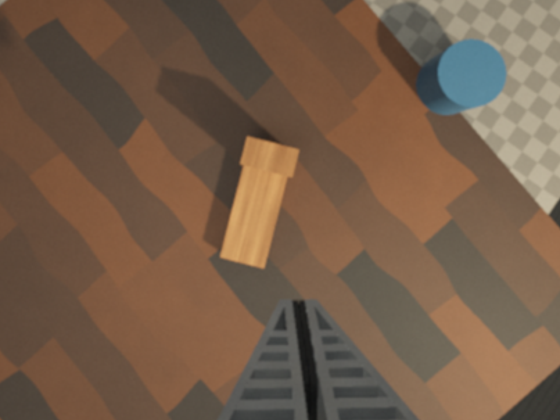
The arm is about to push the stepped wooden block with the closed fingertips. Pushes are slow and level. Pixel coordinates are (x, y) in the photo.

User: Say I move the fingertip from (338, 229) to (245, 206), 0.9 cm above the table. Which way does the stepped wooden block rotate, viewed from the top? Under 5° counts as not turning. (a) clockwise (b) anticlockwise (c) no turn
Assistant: a
